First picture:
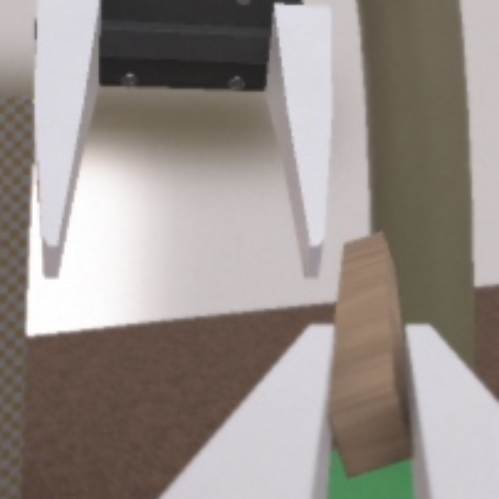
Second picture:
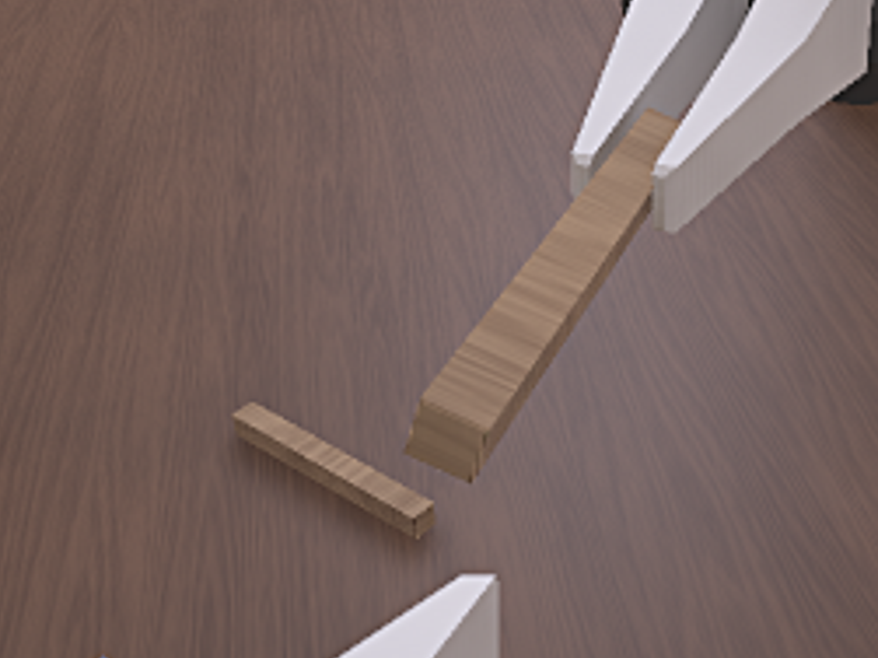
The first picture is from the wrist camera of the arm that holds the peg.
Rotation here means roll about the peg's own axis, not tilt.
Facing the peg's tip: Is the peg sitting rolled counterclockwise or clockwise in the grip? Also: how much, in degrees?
clockwise, 18 degrees

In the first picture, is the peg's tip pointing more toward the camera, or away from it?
away

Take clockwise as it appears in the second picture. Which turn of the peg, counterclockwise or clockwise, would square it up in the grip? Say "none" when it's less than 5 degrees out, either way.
counterclockwise

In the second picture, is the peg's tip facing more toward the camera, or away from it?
toward
